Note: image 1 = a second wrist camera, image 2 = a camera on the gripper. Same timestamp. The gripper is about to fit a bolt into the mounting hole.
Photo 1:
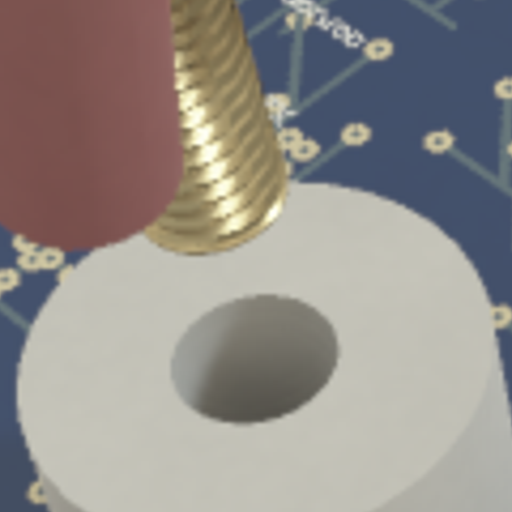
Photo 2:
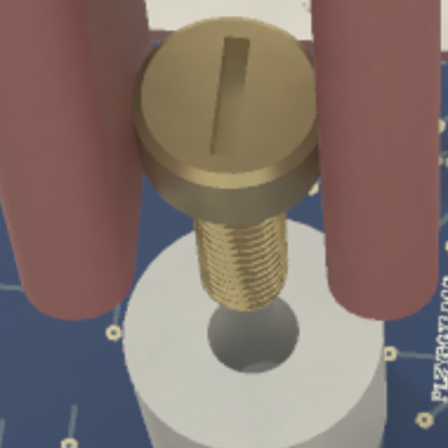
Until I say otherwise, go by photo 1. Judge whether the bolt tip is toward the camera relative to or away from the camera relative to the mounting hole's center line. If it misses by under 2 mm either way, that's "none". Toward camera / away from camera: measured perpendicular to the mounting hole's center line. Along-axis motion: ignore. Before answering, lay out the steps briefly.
Photo 1: bottom at (211, 197), mounting hole at (254, 358)
Photo 2: bottom at (244, 273), mounting hole at (253, 331)
Let g be the gap along the axis, d the offset away from photo 1's camera, and s the offset to the right in photo 1
s ≈ 0.0 mm
In photo 1 it looks 6.0 mm out along the axis: 0.67 g + 0.74 d = 6.0
In photo 2 it looks 4.0 mm out along the axis: 0.43 g - 0.63 d + 0.64 s = 4.0
Solving: g = 9.1 mm, d = -0.1 mm
So: none
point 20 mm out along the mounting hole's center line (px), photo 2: (228, 197)
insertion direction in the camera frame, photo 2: [-0.01, 0.35, 0.94]
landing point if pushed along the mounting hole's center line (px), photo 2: (254, 330)
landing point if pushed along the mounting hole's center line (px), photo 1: (254, 361)
